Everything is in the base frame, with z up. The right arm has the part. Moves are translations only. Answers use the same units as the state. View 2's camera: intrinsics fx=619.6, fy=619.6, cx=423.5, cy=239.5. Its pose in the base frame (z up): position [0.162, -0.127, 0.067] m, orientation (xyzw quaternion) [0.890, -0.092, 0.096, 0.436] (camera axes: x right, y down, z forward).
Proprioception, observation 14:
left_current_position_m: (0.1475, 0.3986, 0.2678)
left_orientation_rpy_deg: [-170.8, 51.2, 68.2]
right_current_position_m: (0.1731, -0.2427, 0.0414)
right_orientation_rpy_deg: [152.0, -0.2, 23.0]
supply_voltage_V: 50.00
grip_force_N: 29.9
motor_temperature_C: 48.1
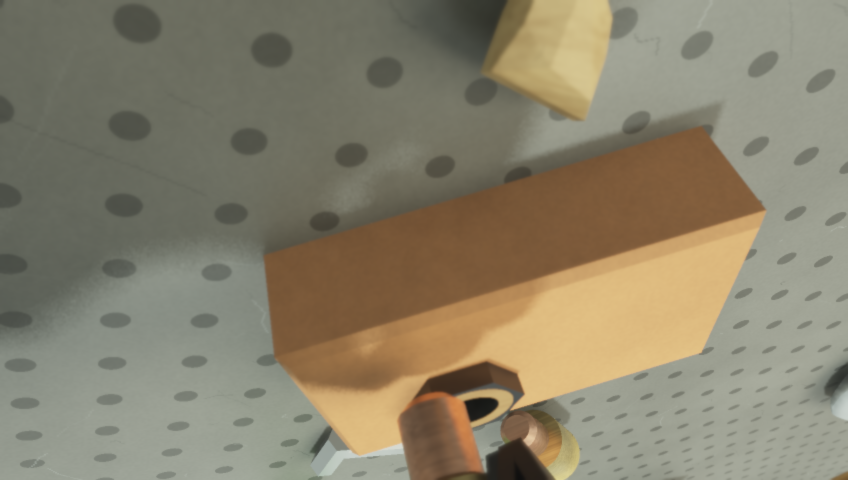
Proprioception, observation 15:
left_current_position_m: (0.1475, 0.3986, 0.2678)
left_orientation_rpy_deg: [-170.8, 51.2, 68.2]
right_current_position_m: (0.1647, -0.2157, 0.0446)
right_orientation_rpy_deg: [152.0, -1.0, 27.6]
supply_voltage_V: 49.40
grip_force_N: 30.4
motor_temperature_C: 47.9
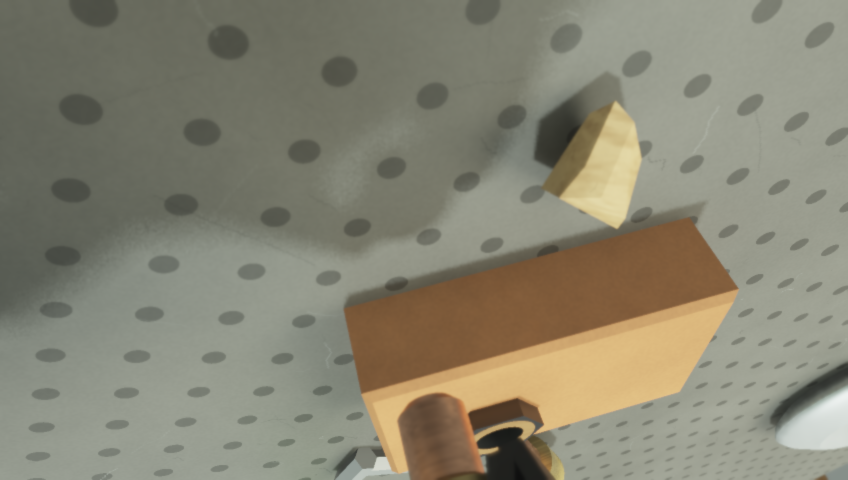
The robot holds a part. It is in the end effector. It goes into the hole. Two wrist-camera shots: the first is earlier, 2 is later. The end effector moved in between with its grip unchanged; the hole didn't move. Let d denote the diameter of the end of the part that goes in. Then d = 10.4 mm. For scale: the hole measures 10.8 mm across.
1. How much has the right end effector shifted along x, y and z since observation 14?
(-0.0084, 0.0270, 0.0032)

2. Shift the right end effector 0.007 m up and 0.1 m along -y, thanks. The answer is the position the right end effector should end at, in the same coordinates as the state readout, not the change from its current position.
(0.1647, -0.3157, 0.0516)
